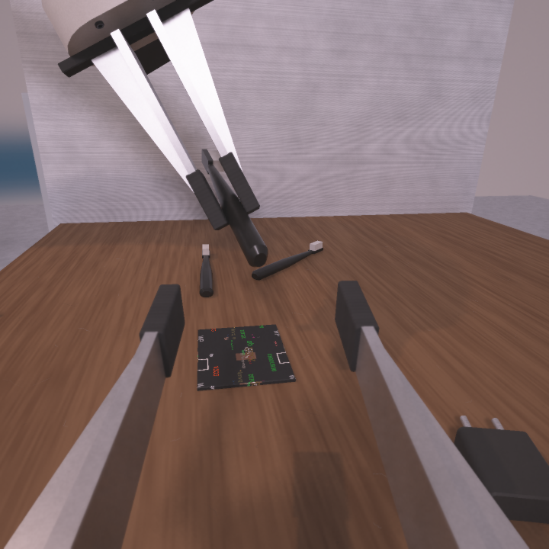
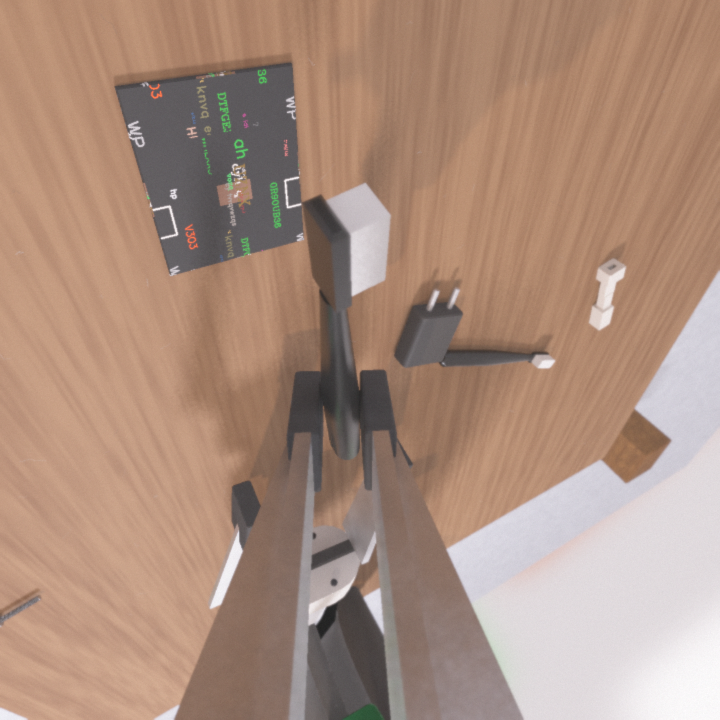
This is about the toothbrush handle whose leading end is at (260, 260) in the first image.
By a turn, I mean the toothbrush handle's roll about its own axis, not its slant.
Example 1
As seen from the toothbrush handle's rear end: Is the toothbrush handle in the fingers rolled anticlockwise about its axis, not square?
yes
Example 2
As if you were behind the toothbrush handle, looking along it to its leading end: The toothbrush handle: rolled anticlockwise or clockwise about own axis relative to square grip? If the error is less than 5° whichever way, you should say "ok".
anticlockwise
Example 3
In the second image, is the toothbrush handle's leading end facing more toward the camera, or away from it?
away
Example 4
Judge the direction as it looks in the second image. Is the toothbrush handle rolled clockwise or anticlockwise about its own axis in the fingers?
anticlockwise
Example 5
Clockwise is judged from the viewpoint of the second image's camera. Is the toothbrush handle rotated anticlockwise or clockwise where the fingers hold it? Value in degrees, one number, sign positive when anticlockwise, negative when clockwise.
29
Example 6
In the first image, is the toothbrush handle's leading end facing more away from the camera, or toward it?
toward
